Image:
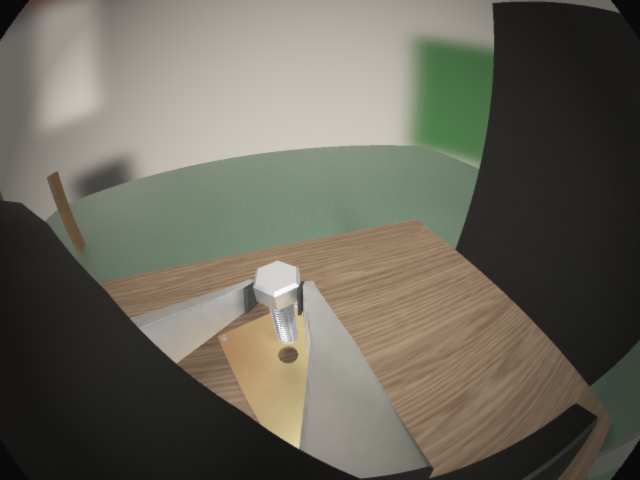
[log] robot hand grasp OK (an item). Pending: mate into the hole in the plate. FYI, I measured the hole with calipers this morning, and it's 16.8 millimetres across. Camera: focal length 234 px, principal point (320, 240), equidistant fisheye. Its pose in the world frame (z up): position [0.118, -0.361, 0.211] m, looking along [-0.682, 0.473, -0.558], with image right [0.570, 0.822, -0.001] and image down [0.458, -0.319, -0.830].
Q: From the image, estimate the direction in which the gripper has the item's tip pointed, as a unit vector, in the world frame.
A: [-0.02, 0.01, -1.00]
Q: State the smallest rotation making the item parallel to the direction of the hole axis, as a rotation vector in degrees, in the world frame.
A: [-1, -1, 0]
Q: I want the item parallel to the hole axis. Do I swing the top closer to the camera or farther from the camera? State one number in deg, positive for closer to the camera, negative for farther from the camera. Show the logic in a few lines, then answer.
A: Tip at (287, 335)
50 mm back along its center line: (278, 290)
If it were straight, that would be at (279, 289)
The difference has a component of 1.2 px closer to the camera
At about 1.21 px/mm, that's 1.2 / 1.21 = 1.0 mm
Its top leans asin(1.0 / 50) = 1° that way, so its tip points farther from the camera
Final answer: -1
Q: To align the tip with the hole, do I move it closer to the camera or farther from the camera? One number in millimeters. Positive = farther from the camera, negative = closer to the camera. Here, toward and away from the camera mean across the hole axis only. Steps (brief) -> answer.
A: Tip at (287, 335), hole at (288, 354)
Gap along the axis ≈ 28.4 mm
Pushed straight in, it lands at (291, 353)
Its miss has a component of 0.7 px farther from the camera
Scale that way ≈ 1.02 px/mm
Offset = 0.7 / 1.02 = 0.7 mm
Final answer: -0.7
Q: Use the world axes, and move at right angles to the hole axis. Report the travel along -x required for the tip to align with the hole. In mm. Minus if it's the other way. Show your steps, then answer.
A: Move right ≈ -2.7 mm, along [0.34, 0.94, 0.00]
Move farther from the camera ≈ -0.7 mm, along [-0.94, 0.34, 0.00]
x: -2.7 × 0.34 + -0.7 × -0.94 = -0.3 mm
Final answer: +0.3
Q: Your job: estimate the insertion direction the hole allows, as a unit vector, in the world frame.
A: [0.00, 0.00, -1.00]
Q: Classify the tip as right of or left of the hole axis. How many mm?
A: 2.7 mm right
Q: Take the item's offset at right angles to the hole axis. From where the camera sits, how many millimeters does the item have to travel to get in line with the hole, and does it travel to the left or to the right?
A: 2.7 mm, to the left
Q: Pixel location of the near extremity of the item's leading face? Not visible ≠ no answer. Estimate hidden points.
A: (289, 343)
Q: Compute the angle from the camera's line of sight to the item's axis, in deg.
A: 32
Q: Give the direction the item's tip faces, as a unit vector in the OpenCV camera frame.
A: [0.00, 0.82, 0.57]
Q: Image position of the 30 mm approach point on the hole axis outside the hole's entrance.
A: (283, 335)
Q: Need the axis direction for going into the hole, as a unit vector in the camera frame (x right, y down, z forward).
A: [0.00, 0.83, 0.56]
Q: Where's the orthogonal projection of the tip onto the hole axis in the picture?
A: (284, 336)
